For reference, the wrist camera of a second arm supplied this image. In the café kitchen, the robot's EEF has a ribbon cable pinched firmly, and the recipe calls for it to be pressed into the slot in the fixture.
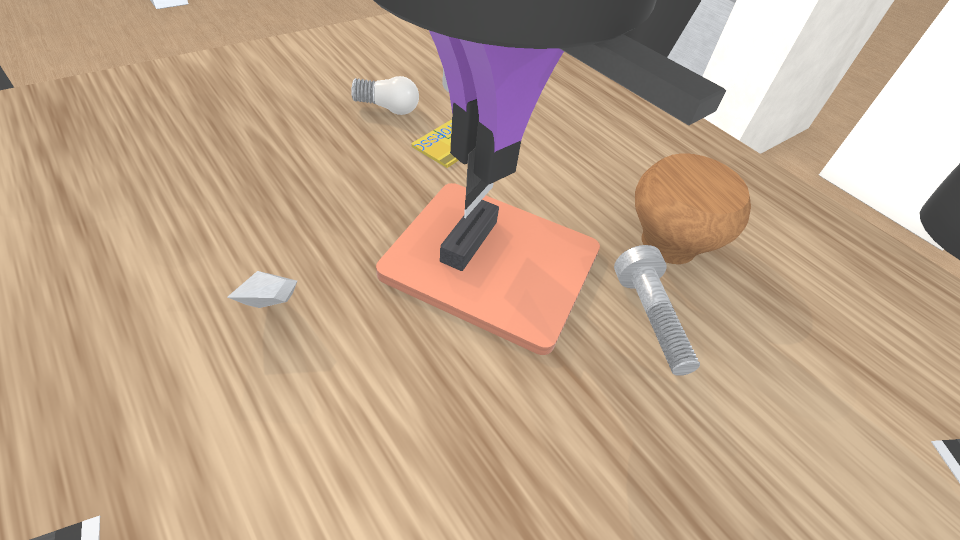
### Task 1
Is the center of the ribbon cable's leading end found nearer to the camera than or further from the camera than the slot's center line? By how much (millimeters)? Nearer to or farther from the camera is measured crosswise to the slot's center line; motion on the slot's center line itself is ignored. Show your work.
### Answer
Leading end at (479, 201), slot at (471, 225)
Gap along the axis ≈ 12.2 mm
Pushed straight in, it lands at (476, 224)
Its miss has a component of 1.5 px further from the camera
Scale that way ≈ 1.74 px/mm
Offset = 1.5 / 1.74 = 0.9 mm
Answer: 0.9 mm further
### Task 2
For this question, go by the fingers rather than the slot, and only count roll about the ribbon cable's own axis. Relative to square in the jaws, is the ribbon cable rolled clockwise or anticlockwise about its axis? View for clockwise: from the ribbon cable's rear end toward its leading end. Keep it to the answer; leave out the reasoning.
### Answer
anticlockwise
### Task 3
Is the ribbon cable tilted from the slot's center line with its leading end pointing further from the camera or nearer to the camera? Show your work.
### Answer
If it were straight, the ribbon cable would be seen about 49° from end-on
It's seen about 52° from end-on
Its rear end leans 52 - 49 = 3° further from the camera, so its leading end points nearer to the camera
Answer: nearer
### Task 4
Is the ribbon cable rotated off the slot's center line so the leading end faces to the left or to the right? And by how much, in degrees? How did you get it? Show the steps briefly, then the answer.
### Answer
Leading end at (479, 201)
10 mm back along its center line: (480, 180)
If it were straight, that would be at (481, 181)
The difference has a component of 0.8 px to the left
At about 2.72 px/mm, that's 0.8 / 2.72 = 0.3 mm
Its rear end leans asin(0.3 / 10) = 2° that way, so its leading end points to the right
Answer: 2° right
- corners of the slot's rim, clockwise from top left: (482, 207), (485, 208), (458, 245), (455, 243)
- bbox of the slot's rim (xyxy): [455, 207, 485, 245]
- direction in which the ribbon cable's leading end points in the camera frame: [-0.07, 0.70, 0.71]
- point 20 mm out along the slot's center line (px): (475, 186)
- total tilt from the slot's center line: 4°
